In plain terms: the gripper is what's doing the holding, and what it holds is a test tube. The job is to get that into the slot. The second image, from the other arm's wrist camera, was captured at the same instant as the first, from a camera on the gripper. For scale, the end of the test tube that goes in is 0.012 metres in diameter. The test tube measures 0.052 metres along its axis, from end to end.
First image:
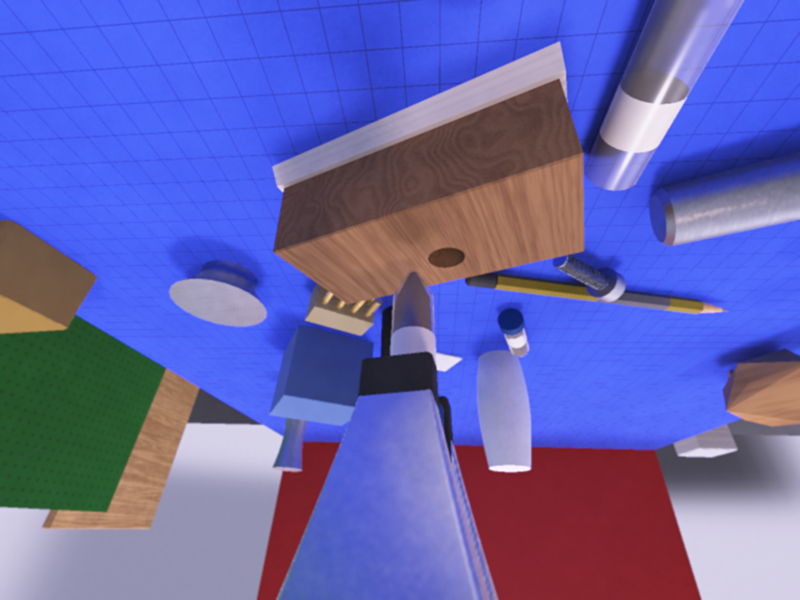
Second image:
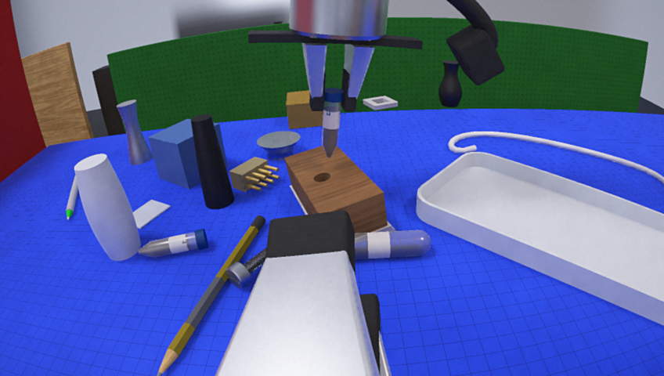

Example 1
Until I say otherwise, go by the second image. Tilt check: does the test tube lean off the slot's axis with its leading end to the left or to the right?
Left
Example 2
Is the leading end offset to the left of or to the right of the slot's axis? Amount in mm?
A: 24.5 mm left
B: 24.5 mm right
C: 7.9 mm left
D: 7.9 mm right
D
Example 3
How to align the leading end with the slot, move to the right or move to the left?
Left
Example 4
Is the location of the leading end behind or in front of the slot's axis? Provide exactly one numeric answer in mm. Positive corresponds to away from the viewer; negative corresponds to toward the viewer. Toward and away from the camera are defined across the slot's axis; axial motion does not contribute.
10.4
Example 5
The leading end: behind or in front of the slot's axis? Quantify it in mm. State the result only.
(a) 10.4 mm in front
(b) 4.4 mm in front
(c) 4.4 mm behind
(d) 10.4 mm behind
d
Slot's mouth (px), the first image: (446, 258)
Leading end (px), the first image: (413, 272)
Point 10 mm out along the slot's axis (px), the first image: (448, 283)
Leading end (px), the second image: (328, 157)
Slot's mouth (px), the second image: (322, 177)
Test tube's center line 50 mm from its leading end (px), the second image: (333, 93)
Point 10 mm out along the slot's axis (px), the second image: (319, 165)
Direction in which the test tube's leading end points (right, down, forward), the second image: [-0.06, 0.85, 0.52]
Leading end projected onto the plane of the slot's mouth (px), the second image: (331, 168)
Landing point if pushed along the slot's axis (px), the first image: (412, 248)
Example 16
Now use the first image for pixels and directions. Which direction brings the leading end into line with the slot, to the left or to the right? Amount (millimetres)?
Right, 11.2 mm
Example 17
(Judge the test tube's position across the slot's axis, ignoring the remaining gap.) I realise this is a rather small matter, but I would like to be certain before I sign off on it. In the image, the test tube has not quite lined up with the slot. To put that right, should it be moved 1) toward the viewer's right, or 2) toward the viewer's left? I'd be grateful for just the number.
1
